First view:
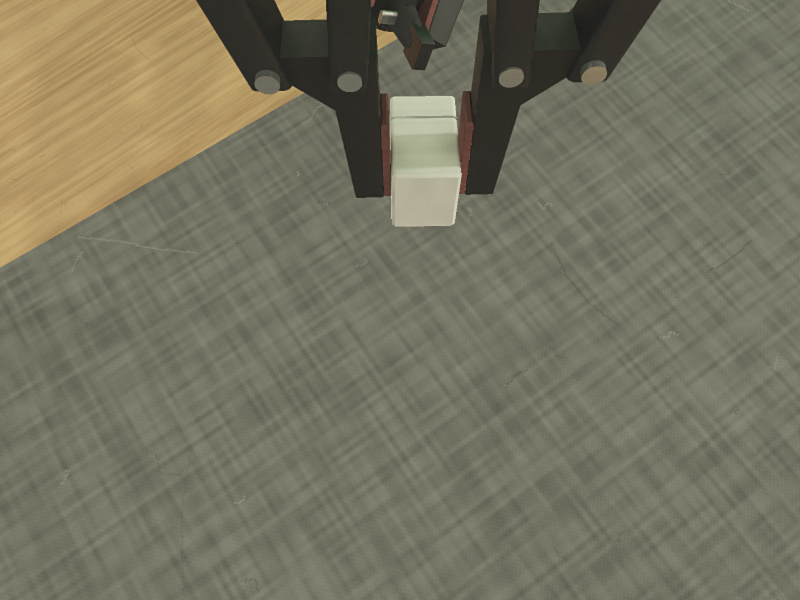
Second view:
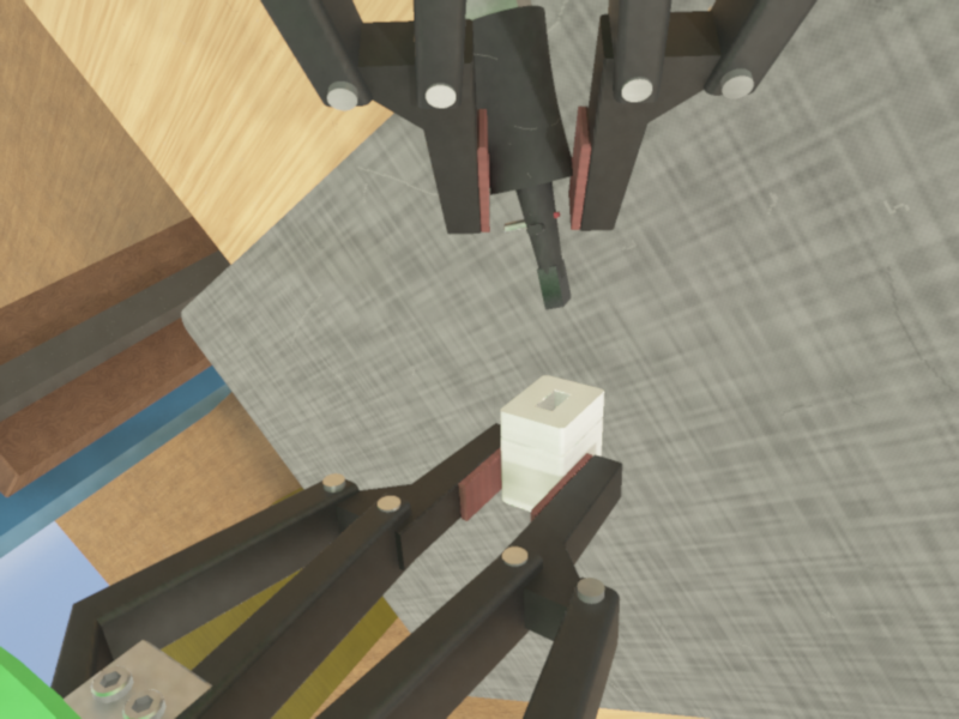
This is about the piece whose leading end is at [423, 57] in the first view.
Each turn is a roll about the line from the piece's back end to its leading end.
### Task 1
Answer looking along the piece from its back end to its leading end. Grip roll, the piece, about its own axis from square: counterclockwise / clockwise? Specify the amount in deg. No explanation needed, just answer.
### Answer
Clockwise, 16 degrees
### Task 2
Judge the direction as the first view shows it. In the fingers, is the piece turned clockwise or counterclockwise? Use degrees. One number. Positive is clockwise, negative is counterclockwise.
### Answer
-16
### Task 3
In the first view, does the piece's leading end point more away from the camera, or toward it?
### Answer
Toward
